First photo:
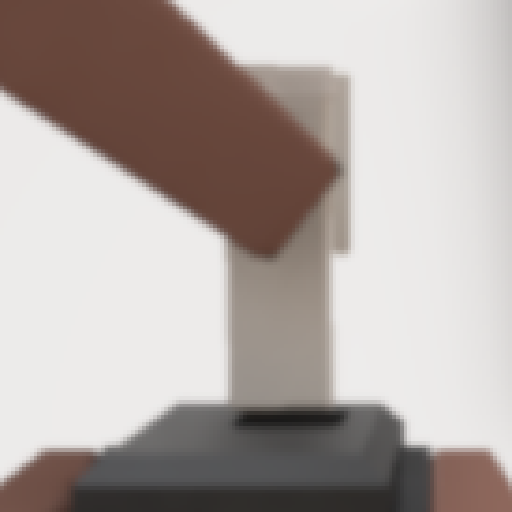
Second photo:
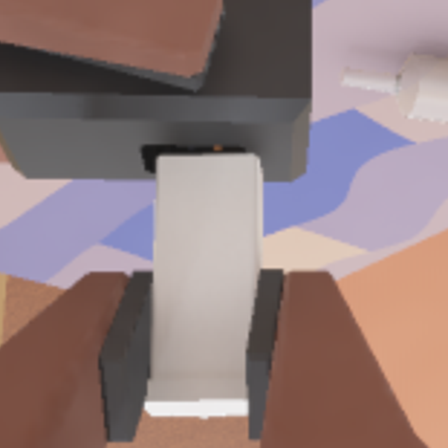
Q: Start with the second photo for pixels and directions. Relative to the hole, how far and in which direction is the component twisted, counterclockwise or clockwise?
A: It's twisted 4° counterclockwise.
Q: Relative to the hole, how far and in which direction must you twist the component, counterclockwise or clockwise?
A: Twist it 4° clockwise.
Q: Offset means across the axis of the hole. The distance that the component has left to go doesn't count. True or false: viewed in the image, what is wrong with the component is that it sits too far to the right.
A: True
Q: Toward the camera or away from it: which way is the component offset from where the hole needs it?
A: Toward
